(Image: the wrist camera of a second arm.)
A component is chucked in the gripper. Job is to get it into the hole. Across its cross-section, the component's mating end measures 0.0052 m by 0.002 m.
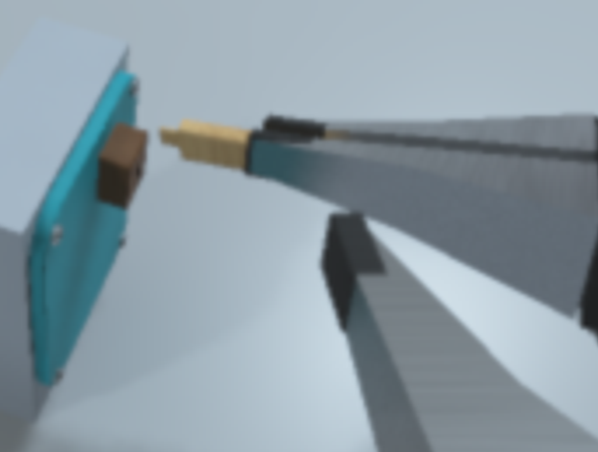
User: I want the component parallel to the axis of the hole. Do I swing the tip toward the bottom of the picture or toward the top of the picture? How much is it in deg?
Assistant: 6° up
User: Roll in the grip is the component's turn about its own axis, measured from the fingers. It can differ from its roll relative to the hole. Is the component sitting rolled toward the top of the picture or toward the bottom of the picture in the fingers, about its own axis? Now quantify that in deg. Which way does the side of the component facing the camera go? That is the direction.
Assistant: Hard to tell from this view: probably between 35° up and 40° down. I'd look again from closer, or from another side.
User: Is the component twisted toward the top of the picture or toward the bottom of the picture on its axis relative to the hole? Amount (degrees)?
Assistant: Can't tell exactly from this view: probably between 18° up and 56° down. I'd look again from closer, or from another side.
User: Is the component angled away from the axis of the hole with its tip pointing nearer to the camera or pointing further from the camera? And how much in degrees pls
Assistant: Can't tell exactly from this view: somewhere between 7° nearer and 31° further. A closer look or another angle would help.
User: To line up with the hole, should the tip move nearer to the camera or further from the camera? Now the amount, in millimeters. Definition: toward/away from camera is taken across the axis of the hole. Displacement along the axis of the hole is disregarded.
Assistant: Can't tell exactly from this view: probably between 20.0 mm nearer and 0.0 mm. A closer look or another angle would help.
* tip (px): [161, 135]
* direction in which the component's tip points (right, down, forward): [-0.90, -0.20, 0.38]
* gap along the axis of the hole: 2.2 mm
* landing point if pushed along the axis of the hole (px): [152, 132]
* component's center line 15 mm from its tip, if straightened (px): [220, 153]
